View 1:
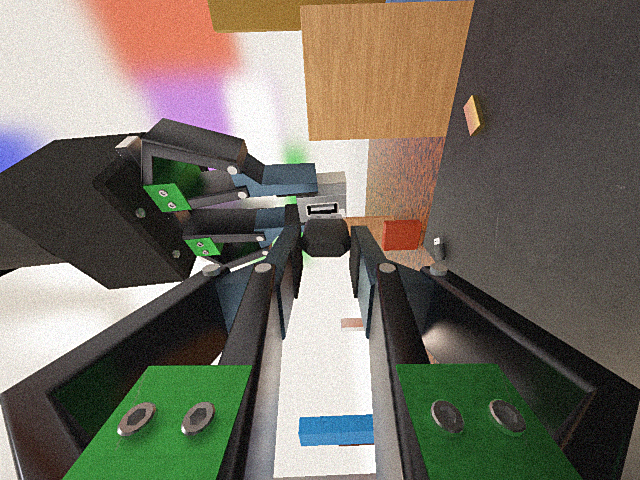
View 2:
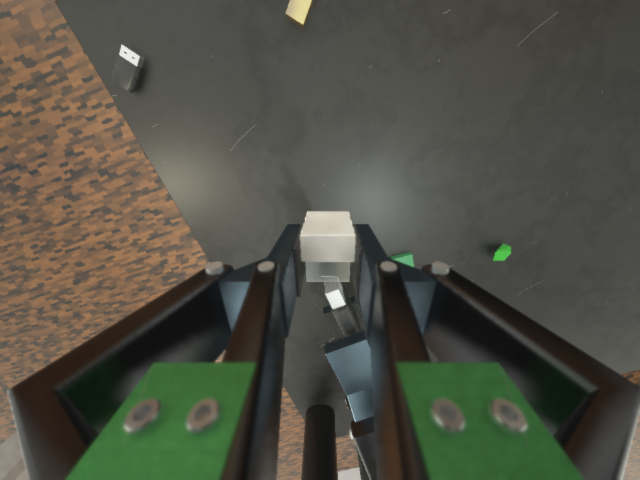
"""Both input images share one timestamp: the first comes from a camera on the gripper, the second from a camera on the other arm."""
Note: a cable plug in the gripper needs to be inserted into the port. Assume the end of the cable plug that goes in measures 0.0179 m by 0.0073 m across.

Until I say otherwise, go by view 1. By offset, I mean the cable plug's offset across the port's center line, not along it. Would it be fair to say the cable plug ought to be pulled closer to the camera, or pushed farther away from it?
pushed

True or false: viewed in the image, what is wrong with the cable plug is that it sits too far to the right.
True

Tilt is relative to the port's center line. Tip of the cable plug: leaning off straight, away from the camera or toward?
Away

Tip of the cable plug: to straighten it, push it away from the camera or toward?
Toward

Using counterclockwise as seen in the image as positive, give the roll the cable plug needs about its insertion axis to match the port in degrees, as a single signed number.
4

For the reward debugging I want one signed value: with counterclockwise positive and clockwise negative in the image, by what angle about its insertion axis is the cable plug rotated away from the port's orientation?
-4°

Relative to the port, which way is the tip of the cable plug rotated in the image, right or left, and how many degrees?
Right, 2 degrees

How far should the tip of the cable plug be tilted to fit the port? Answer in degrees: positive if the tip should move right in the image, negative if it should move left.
-2°

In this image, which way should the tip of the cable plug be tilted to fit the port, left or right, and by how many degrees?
Left, 2 degrees
